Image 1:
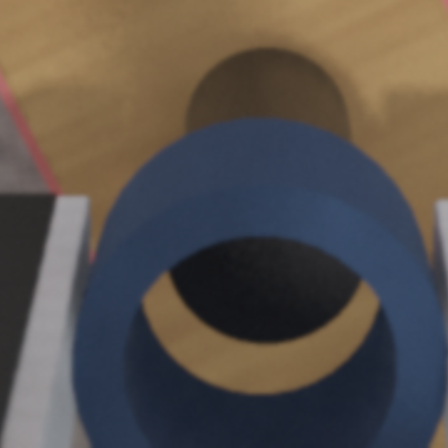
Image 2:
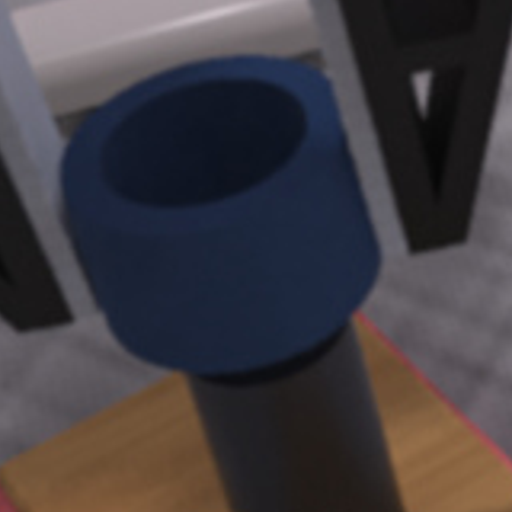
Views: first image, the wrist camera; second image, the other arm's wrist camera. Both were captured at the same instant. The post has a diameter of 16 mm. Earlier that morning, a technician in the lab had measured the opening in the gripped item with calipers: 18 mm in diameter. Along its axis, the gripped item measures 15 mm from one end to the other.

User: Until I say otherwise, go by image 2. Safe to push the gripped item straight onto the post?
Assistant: Yes. It's lined up and straight, so guide it straight on.
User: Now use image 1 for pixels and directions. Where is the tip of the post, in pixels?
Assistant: [266, 247]
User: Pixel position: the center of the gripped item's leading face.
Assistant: [261, 278]
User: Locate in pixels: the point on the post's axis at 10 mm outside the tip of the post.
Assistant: [266, 297]
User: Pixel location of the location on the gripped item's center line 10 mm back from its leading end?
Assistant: [260, 334]
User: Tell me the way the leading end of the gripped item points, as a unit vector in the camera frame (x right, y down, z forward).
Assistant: [-0.01, -0.13, 0.99]
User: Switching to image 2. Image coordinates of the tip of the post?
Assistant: [262, 325]
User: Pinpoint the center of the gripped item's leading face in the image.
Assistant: [244, 278]
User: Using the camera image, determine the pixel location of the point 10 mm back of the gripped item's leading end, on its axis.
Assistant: [217, 189]
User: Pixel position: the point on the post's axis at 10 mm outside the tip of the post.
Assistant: [237, 238]
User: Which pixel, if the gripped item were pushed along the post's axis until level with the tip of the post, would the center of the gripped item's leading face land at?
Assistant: [258, 327]
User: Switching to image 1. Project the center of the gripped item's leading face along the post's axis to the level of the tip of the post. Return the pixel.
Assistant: [261, 250]
